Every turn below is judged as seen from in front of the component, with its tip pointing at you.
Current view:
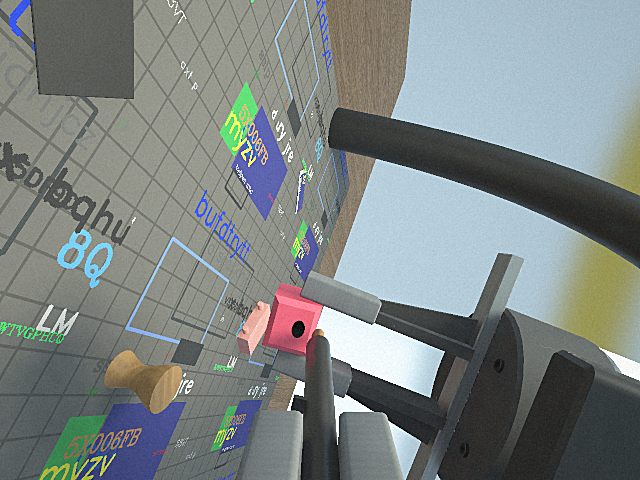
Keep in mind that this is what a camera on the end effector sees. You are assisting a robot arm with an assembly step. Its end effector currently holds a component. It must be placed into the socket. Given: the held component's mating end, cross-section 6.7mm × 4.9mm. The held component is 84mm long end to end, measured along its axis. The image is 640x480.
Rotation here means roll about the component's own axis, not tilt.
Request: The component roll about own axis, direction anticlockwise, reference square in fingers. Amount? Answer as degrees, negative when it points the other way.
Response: 14
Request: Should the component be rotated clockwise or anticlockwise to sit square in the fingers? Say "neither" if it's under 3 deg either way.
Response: Clockwise
